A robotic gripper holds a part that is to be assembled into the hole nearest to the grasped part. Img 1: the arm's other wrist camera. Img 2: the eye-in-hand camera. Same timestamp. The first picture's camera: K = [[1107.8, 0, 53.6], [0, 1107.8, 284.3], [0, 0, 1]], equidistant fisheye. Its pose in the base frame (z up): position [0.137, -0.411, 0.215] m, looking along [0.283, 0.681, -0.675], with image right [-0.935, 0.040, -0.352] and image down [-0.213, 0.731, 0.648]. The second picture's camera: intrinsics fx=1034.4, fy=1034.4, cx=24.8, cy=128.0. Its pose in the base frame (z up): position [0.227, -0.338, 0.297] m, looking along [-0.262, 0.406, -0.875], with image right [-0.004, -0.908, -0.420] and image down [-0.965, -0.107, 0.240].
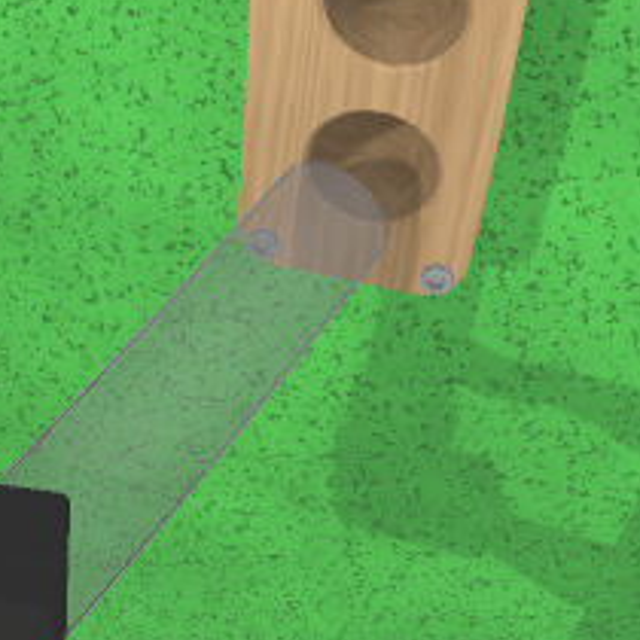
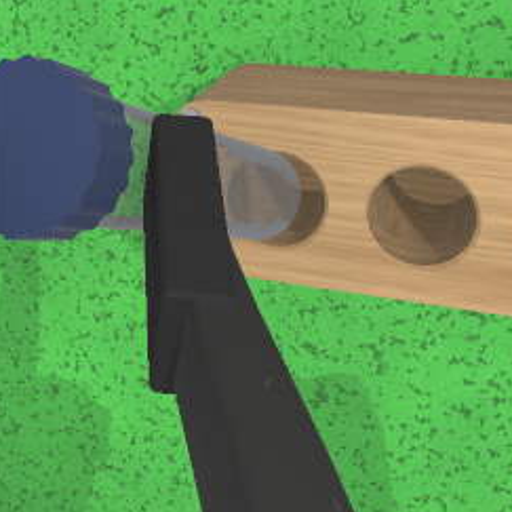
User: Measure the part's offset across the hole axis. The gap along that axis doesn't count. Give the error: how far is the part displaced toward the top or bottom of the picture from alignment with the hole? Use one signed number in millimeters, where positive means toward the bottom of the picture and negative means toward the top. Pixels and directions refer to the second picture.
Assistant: -5 mm
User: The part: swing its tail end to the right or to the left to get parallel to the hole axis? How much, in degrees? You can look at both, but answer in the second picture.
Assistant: 8° right
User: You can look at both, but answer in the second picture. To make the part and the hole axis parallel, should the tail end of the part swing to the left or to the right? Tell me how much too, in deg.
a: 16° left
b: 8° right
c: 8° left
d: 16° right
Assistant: b
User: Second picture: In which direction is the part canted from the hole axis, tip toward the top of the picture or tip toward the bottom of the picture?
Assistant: Down
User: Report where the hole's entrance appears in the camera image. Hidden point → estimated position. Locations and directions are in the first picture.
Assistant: (372, 171)
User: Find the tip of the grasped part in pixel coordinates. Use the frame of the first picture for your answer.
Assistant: (335, 210)
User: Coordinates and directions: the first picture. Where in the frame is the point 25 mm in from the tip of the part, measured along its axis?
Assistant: (258, 301)
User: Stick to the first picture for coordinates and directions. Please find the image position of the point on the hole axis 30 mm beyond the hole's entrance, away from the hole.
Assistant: (346, 278)
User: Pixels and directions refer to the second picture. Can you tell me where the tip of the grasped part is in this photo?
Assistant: (256, 193)
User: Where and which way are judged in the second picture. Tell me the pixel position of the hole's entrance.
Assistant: (274, 201)
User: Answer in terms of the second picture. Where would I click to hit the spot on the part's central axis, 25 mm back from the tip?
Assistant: (219, 186)
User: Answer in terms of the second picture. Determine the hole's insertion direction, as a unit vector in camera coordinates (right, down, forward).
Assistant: [0.42, -0.24, 0.88]
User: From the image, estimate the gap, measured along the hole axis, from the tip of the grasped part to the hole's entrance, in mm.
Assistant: 10
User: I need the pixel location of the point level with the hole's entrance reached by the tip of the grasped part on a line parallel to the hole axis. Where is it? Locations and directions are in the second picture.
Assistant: (265, 181)
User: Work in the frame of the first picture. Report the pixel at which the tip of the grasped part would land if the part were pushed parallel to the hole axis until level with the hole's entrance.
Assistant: (344, 176)
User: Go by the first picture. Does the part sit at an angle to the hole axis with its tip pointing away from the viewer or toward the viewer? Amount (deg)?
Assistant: 10° toward
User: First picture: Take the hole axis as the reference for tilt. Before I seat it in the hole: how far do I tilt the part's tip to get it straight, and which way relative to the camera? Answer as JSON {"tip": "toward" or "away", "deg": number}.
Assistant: {"tip": "away", "deg": 10}
